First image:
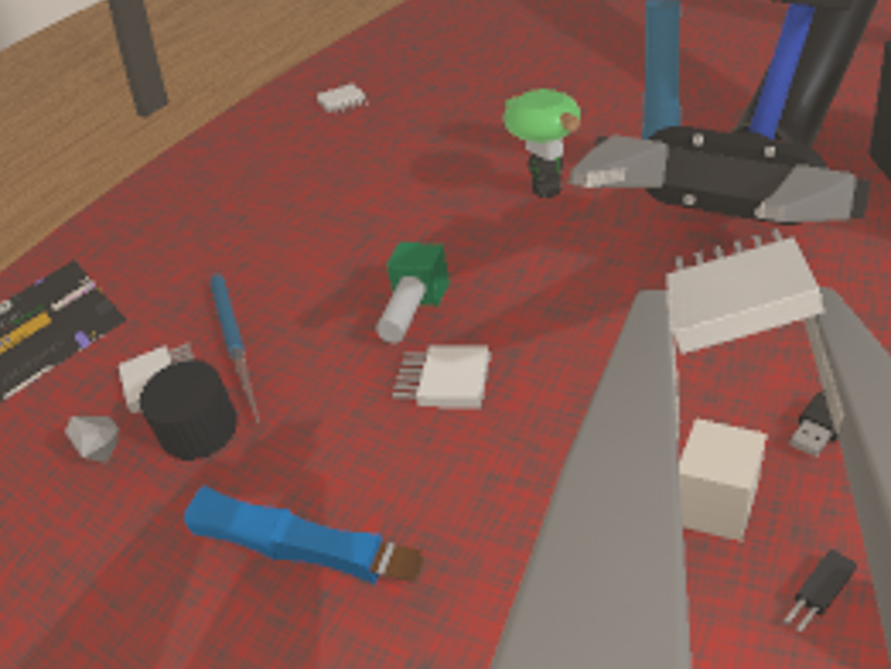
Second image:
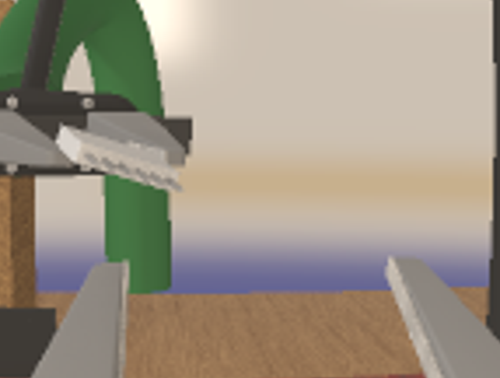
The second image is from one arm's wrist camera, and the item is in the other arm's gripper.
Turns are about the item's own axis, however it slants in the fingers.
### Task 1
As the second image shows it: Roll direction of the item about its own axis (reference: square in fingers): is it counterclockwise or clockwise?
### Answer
Clockwise

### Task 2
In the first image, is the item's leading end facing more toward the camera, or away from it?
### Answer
Away

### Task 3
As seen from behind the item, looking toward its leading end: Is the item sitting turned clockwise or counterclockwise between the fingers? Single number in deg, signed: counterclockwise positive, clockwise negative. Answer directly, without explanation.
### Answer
17

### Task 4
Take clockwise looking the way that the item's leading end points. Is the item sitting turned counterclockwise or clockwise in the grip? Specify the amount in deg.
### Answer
Counterclockwise, 17 deg
